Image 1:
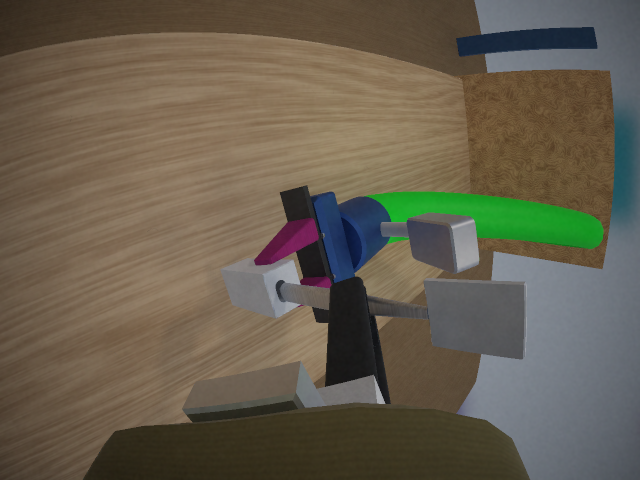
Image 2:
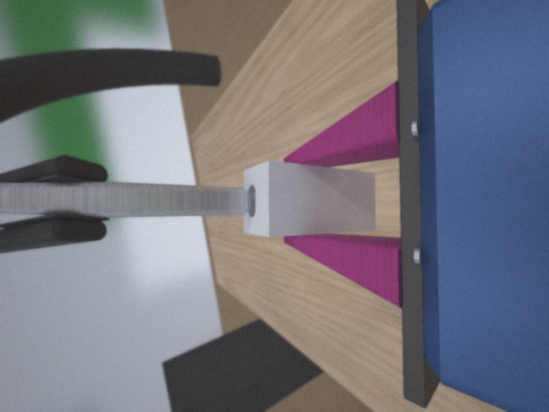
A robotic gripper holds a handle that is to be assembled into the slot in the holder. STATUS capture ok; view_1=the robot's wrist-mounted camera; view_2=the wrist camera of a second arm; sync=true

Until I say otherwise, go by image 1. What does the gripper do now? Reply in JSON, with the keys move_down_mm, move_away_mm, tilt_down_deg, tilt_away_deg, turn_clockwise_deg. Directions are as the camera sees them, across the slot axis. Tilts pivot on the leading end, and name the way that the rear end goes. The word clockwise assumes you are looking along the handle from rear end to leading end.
{"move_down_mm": -0.1, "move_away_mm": 0.0, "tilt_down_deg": 0, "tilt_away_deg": 0, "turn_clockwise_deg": 0}
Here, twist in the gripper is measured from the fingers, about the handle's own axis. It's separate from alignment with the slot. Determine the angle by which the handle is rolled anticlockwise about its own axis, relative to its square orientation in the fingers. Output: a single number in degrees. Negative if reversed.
-9
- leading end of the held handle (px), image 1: [282, 291]
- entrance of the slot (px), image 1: [282, 291]
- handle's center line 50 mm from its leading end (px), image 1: [341, 301]
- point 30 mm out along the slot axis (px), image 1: [313, 296]
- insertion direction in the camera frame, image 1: [-0.66, 0.03, 0.75]
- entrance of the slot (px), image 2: [251, 201]
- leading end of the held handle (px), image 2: [250, 201]
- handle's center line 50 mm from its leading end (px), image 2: [113, 199]
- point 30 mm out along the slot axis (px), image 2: [178, 199]
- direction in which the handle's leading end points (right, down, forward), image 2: [0.86, 0.00, 0.50]
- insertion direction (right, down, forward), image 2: [0.87, 0.01, 0.50]
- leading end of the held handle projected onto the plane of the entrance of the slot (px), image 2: [251, 201]
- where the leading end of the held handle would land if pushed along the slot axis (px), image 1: [282, 291]
